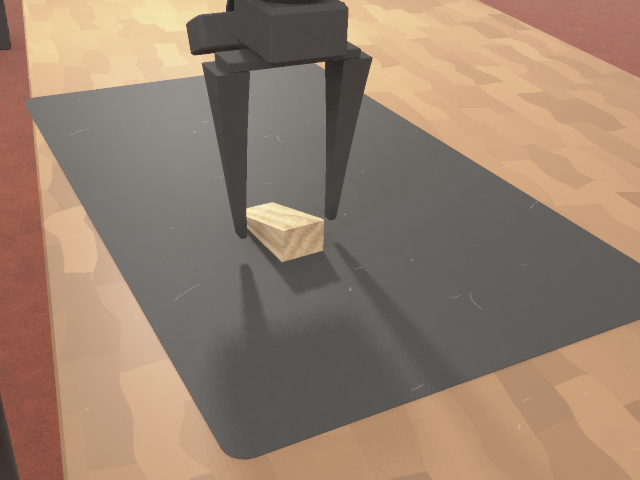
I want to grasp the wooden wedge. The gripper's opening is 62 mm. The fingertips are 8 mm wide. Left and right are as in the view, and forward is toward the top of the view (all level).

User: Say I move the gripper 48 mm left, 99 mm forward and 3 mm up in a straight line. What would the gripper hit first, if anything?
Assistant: Nothing
